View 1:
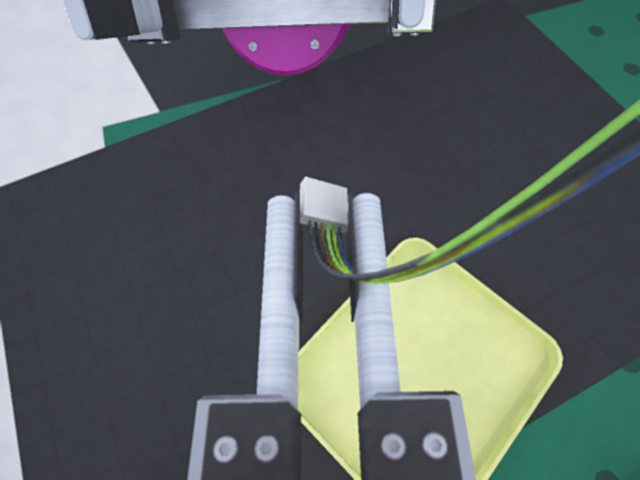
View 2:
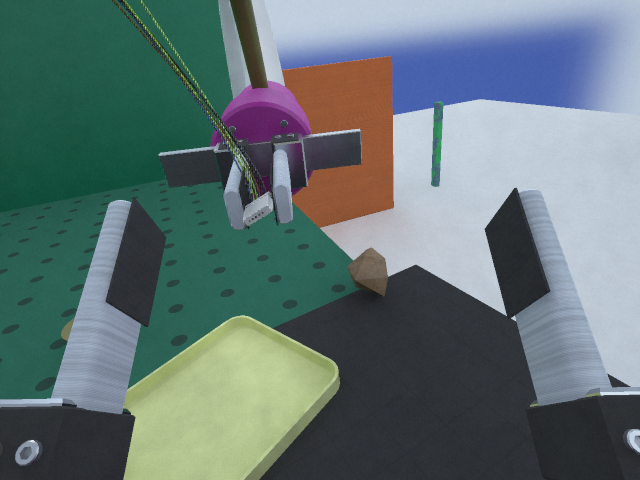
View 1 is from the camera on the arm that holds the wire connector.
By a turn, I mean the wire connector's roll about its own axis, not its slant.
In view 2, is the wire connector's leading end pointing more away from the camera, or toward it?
toward

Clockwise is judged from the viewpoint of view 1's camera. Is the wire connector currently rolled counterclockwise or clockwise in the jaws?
clockwise

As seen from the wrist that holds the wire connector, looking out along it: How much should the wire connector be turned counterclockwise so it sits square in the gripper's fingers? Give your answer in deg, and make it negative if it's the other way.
27

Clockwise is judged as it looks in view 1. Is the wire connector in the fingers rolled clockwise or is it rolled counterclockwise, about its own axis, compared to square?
clockwise

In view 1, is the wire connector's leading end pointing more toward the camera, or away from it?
away
